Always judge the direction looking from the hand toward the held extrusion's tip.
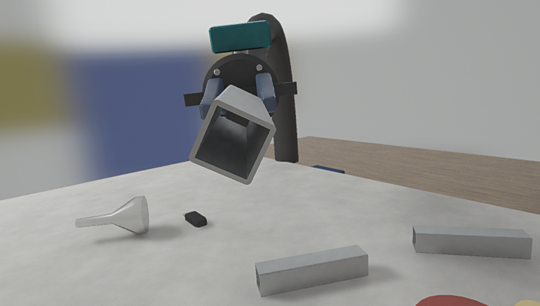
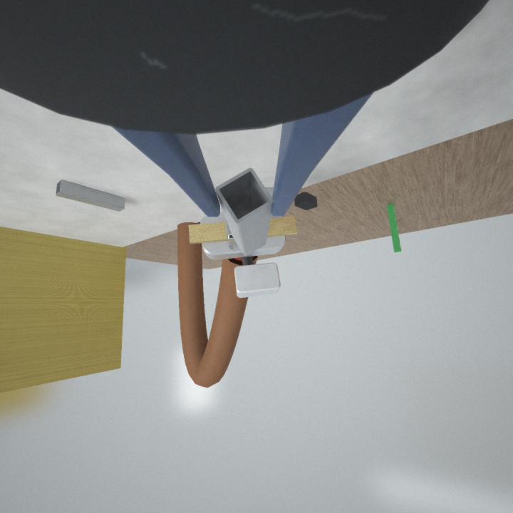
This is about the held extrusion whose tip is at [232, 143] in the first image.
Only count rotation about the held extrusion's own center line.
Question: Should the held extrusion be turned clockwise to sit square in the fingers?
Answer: yes
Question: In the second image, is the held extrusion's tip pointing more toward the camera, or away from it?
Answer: away
